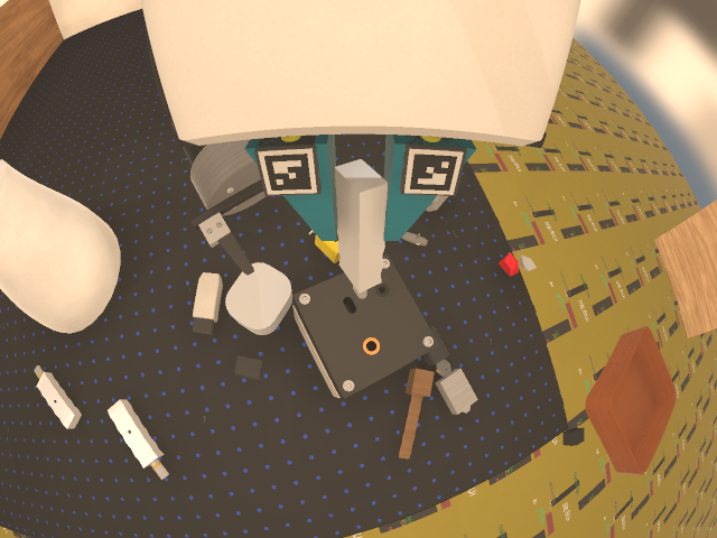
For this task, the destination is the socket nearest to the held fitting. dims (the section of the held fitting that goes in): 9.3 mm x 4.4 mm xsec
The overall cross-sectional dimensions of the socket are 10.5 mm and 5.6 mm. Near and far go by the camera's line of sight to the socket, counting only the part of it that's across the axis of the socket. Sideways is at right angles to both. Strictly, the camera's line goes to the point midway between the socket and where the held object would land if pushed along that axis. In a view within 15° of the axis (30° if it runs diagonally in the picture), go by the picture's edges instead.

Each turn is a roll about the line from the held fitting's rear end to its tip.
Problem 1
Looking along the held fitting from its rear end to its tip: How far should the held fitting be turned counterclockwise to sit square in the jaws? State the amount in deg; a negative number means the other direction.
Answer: -30
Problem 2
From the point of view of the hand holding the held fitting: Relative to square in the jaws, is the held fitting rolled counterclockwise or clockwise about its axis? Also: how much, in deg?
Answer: counterclockwise, 30°
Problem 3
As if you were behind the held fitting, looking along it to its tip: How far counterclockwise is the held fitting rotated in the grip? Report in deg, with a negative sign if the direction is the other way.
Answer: +30
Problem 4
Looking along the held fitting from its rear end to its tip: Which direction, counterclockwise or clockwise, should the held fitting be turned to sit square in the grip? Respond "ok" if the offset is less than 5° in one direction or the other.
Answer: clockwise
